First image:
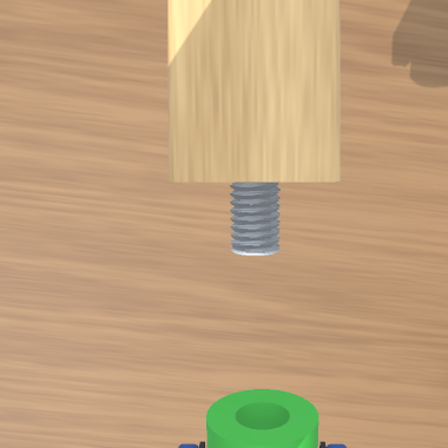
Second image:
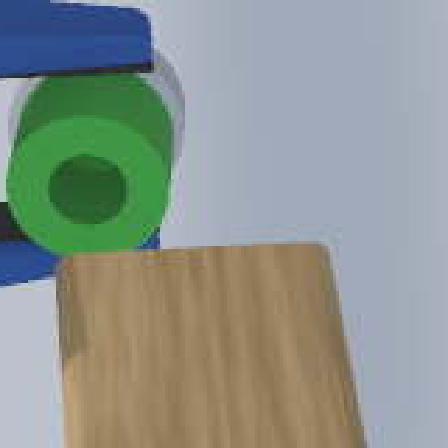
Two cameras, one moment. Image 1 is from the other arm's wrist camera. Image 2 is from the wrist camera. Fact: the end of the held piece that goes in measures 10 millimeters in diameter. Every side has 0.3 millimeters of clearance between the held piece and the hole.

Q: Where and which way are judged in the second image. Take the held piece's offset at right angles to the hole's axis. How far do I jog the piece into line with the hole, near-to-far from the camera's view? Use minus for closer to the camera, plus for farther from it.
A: +3.0 mm

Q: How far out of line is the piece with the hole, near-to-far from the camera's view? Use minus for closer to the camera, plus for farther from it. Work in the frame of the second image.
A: -3.0 mm

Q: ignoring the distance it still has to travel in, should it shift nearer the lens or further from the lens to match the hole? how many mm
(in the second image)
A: further from the lens, 3.0 mm

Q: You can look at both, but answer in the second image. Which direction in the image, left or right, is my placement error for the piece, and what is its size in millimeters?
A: Right, 13.6 mm

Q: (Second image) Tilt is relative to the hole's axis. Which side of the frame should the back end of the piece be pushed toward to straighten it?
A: Left
